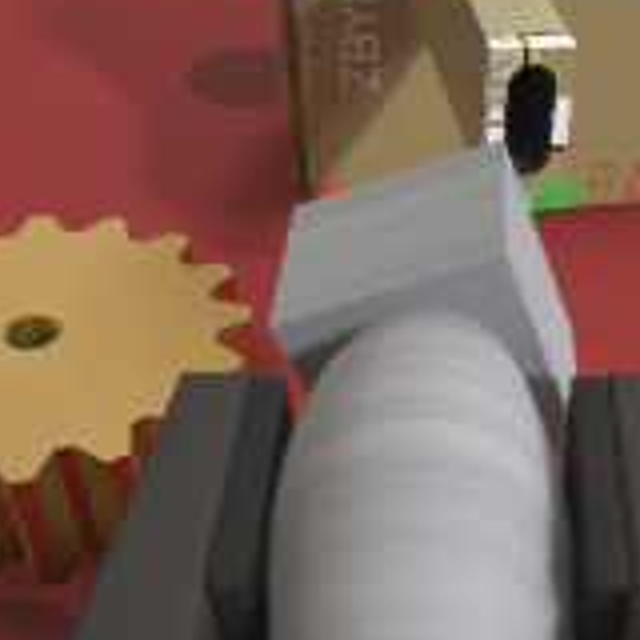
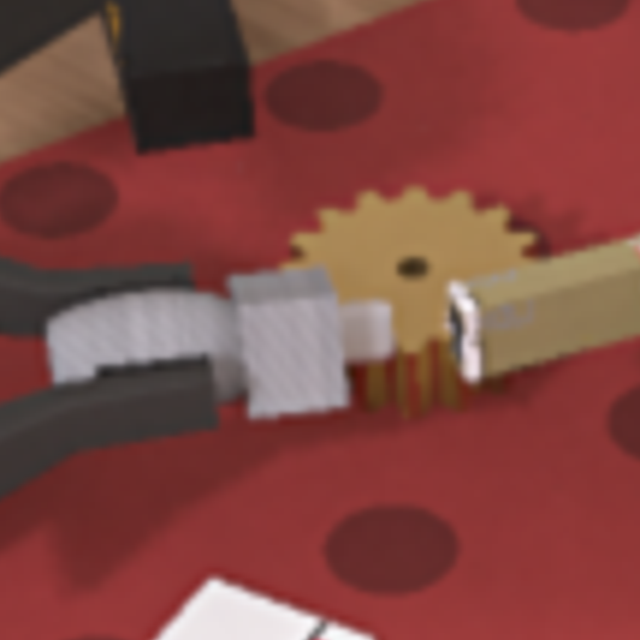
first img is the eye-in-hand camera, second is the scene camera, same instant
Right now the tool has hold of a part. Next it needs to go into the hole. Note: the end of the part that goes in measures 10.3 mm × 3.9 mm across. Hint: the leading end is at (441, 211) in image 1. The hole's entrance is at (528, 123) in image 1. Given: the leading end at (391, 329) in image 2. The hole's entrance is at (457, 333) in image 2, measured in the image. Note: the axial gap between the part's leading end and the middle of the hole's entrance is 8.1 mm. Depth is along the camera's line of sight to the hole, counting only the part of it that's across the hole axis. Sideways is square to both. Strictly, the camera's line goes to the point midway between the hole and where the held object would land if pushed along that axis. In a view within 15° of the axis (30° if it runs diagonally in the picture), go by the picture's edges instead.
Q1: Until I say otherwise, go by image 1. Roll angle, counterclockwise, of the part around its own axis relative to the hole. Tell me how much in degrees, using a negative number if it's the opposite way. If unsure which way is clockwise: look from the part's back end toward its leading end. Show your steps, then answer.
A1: Across its leading end, its midline runs from (425, 216) to (458, 206)
Matched to the hole, that would run from (423, 210) to (459, 212)
So it's rolled about 22° counterclockwise
Answer: 22

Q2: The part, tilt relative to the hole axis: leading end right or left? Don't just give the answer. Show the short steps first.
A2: Leading end at (441, 211)
30 mm back along its center line: (431, 435)
If it were straight, that would be at (516, 434)
The difference has a component of 76.7 px left
At about 13.98 px/mm, that's 76.7 / 13.98 = 5.5 mm
Its back end leans asin(5.5 / 30) = 11° that way, so its leading end points right
Answer: Right

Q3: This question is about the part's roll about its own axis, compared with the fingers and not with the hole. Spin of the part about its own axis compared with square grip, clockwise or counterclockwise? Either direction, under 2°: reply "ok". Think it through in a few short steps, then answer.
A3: Across its leading end, its midline runs from (425, 216) to (458, 206)
Square in the fingers, that would run from (423, 211) to (459, 211)
So it's rolled about 19° counterclockwise
Answer: Counterclockwise

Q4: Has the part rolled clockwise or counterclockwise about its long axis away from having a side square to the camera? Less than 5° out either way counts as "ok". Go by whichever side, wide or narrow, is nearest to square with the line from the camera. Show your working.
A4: Across its leading end, its midline runs from (425, 216) to (458, 206)
Square to the camera, that would run from (423, 210) to (459, 212)
So it's rolled about 23° counterclockwise
Answer: Counterclockwise

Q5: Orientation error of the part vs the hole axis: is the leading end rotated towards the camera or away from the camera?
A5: Away

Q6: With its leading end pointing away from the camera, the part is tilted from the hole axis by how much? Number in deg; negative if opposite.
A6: 5

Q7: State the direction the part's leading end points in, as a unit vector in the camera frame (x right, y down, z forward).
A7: [0.00, -0.72, 0.70]

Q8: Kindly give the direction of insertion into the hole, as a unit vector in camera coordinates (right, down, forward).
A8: [-0.20, -0.71, 0.67]

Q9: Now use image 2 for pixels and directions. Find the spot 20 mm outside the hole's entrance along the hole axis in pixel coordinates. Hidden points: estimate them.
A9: (342, 363)

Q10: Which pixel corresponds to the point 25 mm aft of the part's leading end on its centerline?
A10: (241, 346)

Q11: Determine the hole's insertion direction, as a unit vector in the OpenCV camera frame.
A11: [0.91, -0.28, 0.29]

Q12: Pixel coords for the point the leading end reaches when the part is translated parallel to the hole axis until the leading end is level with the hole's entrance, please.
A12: (436, 317)

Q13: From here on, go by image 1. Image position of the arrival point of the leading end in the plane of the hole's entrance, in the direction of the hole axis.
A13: (426, 165)
